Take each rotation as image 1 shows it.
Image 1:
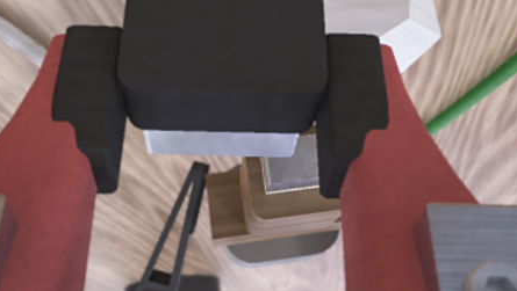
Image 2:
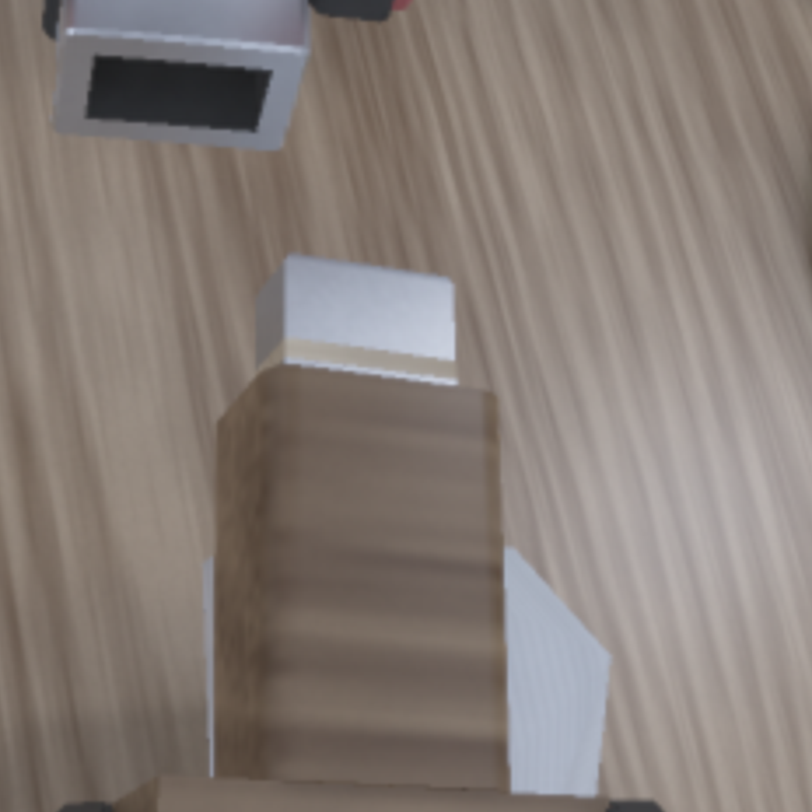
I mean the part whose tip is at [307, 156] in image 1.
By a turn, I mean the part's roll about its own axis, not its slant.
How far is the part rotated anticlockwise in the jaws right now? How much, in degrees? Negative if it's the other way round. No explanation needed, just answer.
+21
